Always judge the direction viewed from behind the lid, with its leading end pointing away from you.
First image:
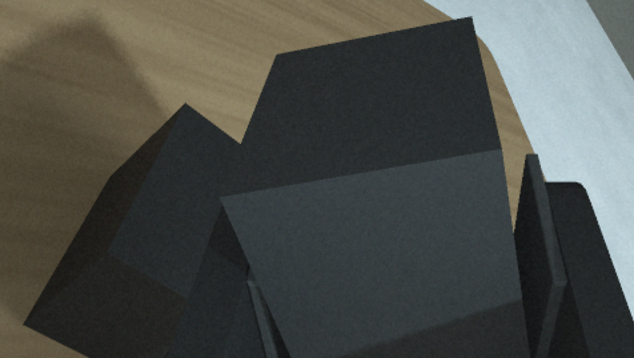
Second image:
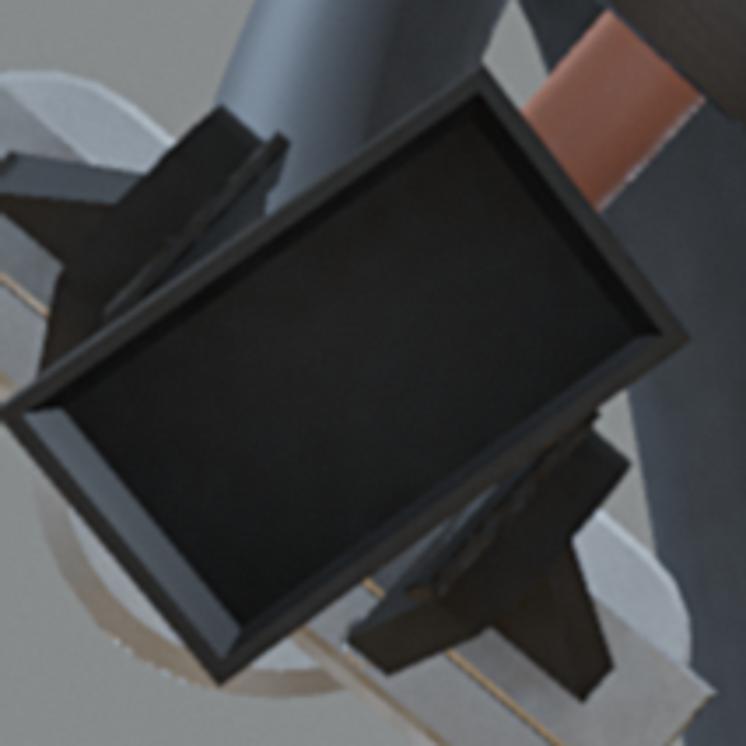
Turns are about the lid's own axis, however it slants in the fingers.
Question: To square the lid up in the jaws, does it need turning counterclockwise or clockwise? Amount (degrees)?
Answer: 11 degrees clockwise
